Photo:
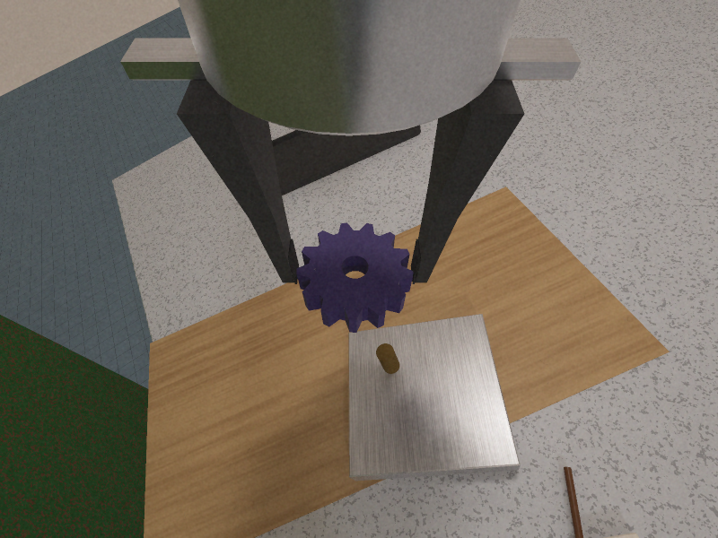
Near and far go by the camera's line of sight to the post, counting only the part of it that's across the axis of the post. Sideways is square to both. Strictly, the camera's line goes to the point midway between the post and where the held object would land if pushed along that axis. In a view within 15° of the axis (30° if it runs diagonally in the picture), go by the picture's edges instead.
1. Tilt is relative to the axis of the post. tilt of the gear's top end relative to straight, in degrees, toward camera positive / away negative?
+9°
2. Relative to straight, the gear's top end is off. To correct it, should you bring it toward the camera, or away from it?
away
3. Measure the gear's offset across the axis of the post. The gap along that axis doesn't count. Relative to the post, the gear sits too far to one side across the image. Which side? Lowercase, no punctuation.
right
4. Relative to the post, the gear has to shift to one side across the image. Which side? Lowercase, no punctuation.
left
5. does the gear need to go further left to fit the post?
yes
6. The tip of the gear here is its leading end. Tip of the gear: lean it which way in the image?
Right
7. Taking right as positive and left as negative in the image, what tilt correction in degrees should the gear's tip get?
12°
